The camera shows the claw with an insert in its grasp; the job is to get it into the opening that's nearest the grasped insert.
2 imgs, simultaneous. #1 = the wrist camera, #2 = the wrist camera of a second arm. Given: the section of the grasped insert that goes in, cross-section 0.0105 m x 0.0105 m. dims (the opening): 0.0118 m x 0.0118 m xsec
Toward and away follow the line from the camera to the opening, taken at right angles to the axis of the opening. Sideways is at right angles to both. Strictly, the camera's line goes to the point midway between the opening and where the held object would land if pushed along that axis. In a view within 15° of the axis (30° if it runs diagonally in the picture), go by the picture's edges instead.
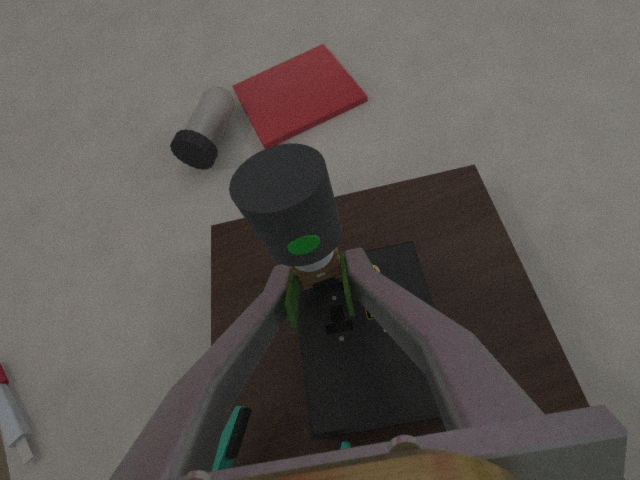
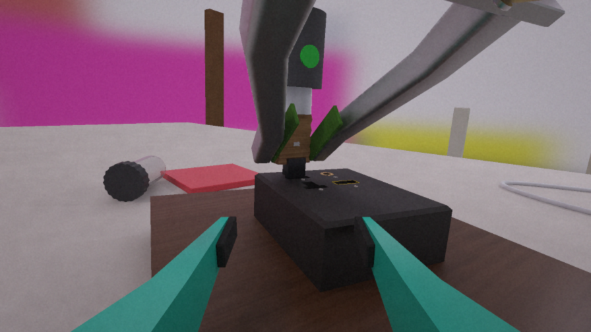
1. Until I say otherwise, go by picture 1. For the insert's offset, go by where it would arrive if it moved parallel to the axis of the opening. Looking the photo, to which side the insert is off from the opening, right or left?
Left
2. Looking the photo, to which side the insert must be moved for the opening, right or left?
Right
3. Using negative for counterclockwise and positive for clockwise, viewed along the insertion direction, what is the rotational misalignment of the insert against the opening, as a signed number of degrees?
-8°
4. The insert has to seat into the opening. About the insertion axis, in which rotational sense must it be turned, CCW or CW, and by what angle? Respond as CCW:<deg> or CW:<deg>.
CW:8
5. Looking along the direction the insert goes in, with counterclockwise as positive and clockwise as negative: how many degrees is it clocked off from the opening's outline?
8°
